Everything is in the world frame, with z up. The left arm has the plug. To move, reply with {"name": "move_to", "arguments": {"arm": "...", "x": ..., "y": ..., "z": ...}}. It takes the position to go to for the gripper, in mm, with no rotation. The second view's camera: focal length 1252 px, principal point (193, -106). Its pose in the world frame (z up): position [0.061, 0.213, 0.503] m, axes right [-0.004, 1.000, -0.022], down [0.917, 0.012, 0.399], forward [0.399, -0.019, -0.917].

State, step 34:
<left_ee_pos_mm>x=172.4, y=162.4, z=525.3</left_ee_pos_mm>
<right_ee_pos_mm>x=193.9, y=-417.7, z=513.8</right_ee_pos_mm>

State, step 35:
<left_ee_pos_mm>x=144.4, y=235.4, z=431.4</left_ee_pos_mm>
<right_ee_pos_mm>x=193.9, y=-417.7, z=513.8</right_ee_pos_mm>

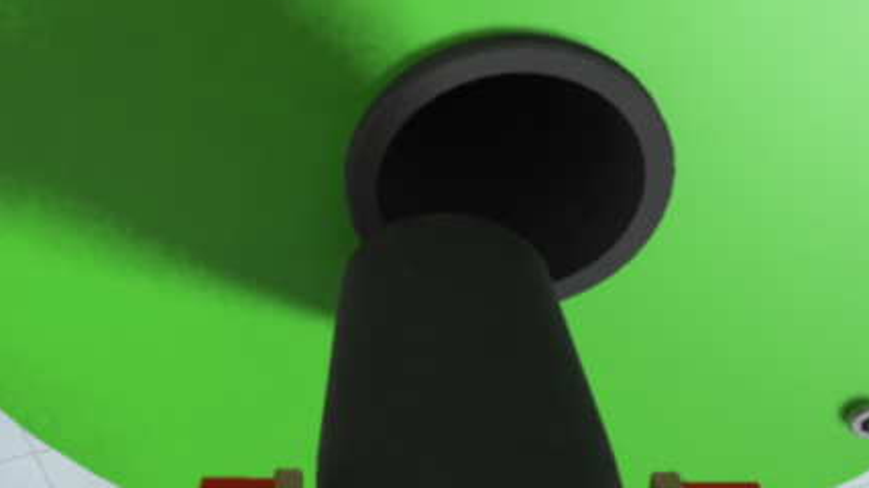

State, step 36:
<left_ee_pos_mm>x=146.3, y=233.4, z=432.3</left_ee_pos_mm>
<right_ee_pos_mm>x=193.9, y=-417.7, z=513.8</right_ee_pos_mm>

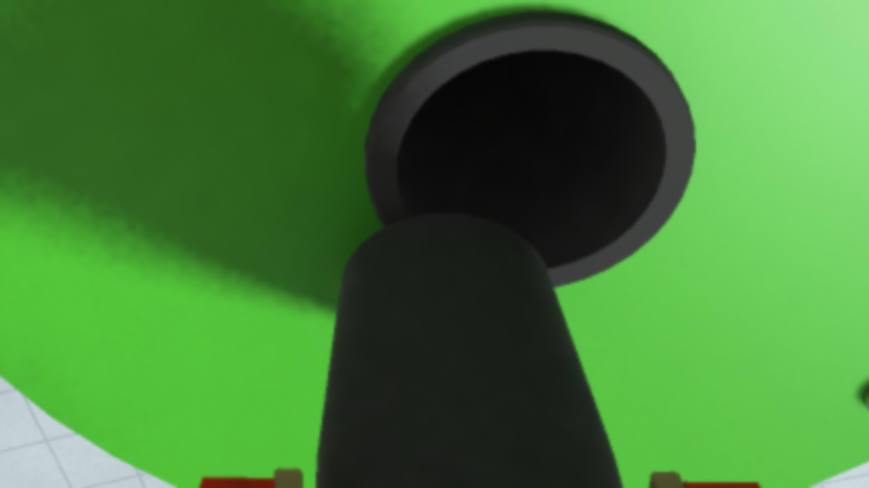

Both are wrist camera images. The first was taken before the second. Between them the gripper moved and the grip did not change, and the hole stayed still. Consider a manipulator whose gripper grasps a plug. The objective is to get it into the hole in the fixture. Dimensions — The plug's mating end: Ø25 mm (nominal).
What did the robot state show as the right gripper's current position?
x=193.9, y=-417.7, z=513.8

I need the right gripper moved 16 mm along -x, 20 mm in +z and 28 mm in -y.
{"name": "move_to", "arguments": {"arm": "right", "x": 177.9, "y": -445.7, "z": 533.8}}

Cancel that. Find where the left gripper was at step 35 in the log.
x=144.4, y=235.4, z=431.4
